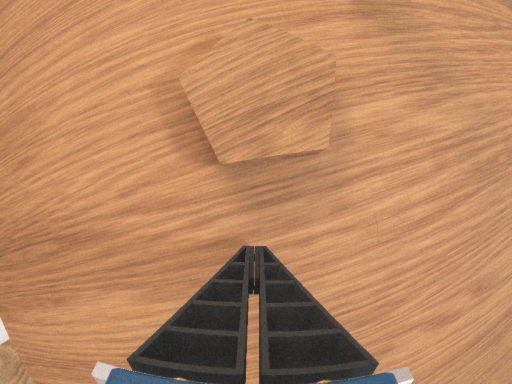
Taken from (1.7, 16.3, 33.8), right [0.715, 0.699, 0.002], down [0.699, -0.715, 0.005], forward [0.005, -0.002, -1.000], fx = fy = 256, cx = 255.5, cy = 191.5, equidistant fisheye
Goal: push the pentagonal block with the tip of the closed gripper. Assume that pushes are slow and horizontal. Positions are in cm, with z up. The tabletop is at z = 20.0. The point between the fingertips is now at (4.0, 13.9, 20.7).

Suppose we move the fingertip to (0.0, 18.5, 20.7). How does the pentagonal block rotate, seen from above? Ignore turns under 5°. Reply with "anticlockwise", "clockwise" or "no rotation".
no rotation
